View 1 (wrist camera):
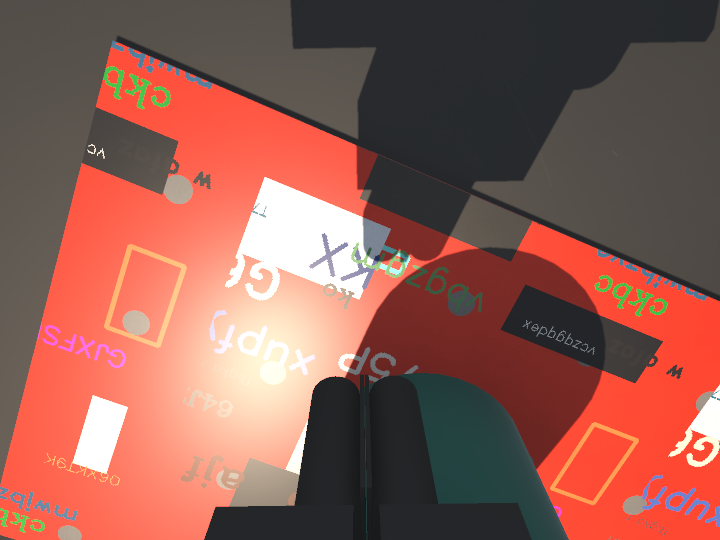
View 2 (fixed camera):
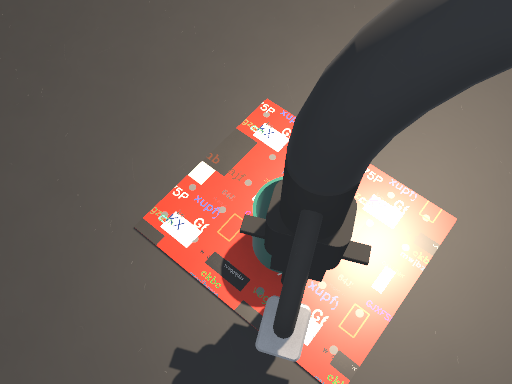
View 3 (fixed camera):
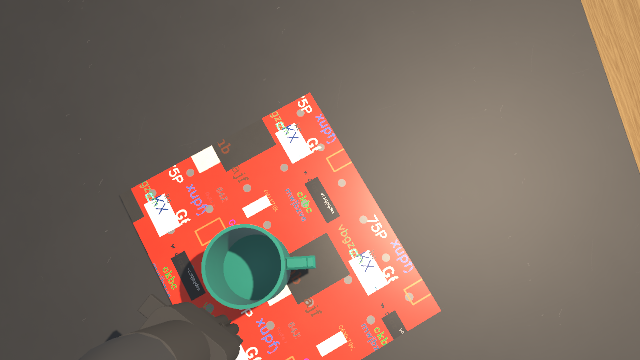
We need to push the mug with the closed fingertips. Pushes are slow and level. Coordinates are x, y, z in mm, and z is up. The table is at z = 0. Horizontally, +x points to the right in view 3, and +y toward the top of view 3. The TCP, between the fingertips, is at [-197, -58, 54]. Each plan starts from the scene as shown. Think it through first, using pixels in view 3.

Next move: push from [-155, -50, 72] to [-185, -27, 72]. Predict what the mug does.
Center of mass: [257, 266]
Path: [267, 321] to [235, 295]
Looking along the push, its line passes 31 mm left of the center of mass.
Pushing on the left turns it clockwise.
Answer: It slides, and turns clockwise by about 30° (seen from above).

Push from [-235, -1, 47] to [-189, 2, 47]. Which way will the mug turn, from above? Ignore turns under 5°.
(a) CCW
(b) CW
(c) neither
Center of mass: [257, 266]
Path: [191, 268] to [237, 265]
Looking along the push, its line passes 2 mm left of the center of mass.
That leaves almost no lever to turn it.
Answer: c

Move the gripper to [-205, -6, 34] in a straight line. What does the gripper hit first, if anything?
Path of the gripper's tip: [225, 328] to [223, 272]
Height above the table: 54 mm to 34 mm
After 18 mm, a finger hits the mug at [225, 298].
Answer: The mug
